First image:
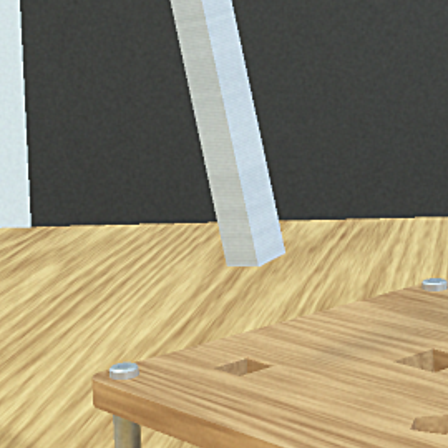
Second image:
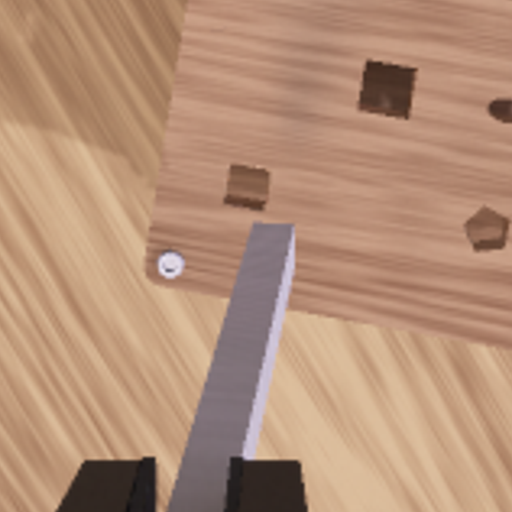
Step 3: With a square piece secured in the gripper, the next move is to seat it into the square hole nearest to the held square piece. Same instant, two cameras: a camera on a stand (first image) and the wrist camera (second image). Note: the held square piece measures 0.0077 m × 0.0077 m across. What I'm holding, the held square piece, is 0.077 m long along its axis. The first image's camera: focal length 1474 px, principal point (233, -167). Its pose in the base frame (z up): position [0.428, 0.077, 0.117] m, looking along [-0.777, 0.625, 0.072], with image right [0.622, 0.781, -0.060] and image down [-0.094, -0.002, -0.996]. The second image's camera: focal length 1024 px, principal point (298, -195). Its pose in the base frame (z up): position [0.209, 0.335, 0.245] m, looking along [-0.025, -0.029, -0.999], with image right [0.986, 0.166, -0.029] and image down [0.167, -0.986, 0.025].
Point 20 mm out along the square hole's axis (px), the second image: (238, 230)
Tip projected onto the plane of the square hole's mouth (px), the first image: (263, 374)
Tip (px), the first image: (256, 259)
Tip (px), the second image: (274, 242)
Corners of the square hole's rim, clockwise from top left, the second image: (230, 163), (270, 170), (263, 211), (223, 203)
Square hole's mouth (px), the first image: (243, 366)
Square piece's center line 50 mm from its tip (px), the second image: (221, 450)
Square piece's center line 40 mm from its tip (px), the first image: (210, 43)
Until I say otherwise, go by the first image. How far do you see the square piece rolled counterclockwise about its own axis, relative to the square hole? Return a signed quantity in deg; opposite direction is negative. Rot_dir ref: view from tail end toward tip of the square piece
+10
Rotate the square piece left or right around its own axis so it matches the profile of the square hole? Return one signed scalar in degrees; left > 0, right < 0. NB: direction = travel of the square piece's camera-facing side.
+10
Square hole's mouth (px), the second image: (246, 187)
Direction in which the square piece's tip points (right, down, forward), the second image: [0.12, -0.15, 0.98]
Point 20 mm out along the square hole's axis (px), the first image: (236, 256)
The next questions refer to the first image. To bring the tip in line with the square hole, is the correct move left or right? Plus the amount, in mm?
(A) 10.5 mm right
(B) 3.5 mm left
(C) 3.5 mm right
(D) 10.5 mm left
B
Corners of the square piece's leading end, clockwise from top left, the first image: (227, 266), (254, 252), (285, 252), (258, 266)
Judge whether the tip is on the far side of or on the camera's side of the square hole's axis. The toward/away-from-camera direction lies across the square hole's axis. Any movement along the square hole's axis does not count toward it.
Camera's side
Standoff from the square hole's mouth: 20.4 mm
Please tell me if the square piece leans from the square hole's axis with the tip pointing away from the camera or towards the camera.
Away
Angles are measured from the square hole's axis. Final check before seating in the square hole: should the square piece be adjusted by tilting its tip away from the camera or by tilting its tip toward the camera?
It should be adjusted by tilting its tip 2° toward the camera.
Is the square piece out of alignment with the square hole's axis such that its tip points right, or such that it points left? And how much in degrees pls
Right, 9°
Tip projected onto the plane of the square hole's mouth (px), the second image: (279, 197)
